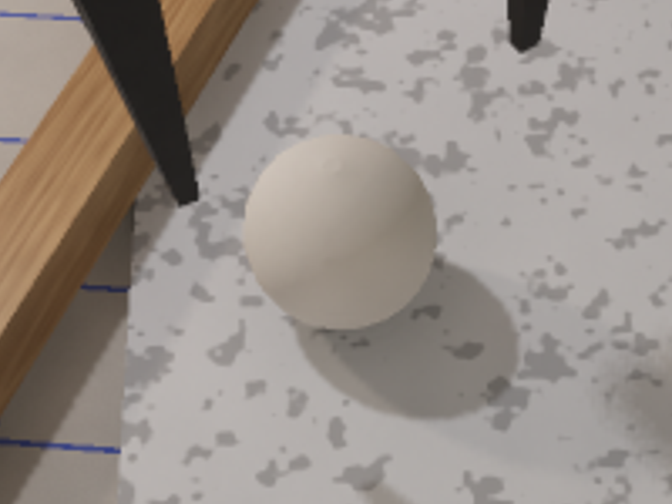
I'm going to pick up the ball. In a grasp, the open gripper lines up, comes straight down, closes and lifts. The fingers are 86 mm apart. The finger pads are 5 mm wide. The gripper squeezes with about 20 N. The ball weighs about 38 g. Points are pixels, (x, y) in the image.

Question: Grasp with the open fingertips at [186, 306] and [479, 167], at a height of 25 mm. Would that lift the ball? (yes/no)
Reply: yes
